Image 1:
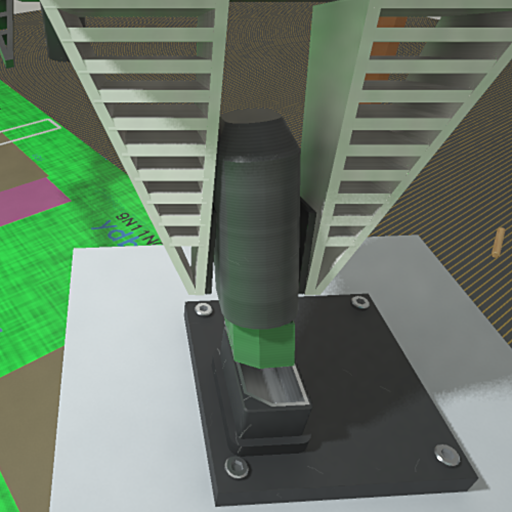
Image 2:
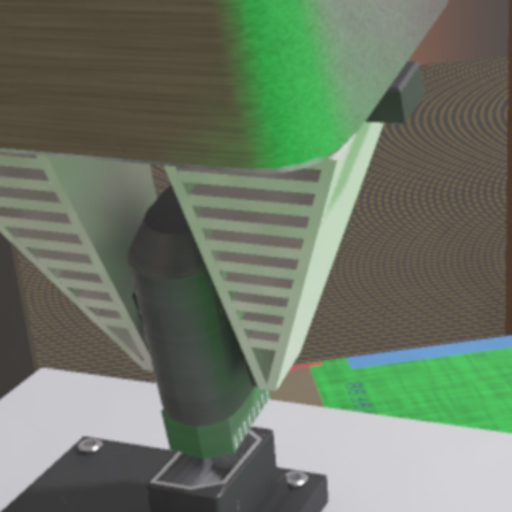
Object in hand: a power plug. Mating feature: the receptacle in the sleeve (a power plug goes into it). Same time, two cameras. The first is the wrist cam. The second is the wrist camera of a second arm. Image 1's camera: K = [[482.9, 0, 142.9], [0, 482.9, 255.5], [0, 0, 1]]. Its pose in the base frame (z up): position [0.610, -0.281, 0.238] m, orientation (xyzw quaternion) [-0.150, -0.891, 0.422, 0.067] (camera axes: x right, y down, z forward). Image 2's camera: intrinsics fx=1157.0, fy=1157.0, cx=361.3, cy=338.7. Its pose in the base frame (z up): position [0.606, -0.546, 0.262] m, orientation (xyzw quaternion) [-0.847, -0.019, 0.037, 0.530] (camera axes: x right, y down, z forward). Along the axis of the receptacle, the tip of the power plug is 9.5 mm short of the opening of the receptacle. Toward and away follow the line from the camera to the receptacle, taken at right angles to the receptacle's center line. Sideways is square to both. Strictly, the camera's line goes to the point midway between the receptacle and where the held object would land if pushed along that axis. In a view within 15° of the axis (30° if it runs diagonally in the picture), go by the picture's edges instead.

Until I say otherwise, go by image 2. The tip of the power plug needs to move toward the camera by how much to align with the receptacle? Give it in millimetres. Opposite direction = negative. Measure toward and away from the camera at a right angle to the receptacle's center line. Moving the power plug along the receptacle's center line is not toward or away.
-2

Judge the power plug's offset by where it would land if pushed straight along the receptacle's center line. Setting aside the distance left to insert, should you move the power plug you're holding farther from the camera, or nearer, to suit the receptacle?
Farther

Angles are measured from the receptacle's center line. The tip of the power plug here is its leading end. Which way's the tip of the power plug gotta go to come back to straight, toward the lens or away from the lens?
Toward

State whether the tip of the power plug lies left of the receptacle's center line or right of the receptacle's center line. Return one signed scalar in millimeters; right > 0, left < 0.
4

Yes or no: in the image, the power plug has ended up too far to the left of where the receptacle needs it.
No

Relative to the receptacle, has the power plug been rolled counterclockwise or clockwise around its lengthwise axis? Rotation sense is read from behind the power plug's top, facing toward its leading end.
clockwise

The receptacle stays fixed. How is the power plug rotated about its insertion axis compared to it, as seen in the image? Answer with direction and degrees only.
clockwise 3 degrees

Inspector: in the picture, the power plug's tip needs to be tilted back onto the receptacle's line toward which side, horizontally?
Left
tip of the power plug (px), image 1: (255, 339)
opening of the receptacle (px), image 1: (265, 362)
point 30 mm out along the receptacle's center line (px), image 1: (286, 274)
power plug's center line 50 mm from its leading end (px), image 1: (249, 130)
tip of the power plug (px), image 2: (225, 417)
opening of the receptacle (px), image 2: (212, 455)
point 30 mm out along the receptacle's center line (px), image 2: (196, 323)
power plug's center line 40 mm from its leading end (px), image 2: (197, 261)
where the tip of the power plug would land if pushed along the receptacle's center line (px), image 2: (229, 457)
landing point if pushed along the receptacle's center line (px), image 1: (250, 363)

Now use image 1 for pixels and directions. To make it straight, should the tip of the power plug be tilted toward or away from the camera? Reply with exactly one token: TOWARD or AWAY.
AWAY
